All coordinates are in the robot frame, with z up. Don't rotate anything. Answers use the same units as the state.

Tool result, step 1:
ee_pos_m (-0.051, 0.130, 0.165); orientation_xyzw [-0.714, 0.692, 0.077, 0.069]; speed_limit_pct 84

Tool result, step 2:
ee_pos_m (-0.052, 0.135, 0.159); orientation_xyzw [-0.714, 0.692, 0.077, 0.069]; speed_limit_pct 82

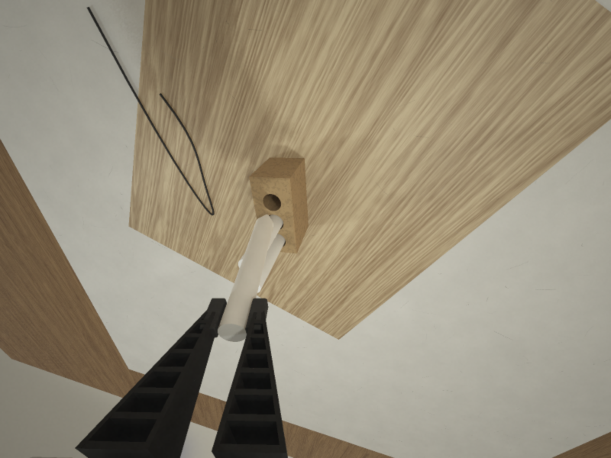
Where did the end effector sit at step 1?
(-0.051, 0.130, 0.165)
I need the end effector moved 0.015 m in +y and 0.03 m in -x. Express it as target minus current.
(-0.030, 0.015, 0.000)
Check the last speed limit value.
82%
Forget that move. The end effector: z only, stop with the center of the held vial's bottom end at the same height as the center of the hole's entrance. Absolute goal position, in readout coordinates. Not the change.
(-0.052, 0.135, 0.145)
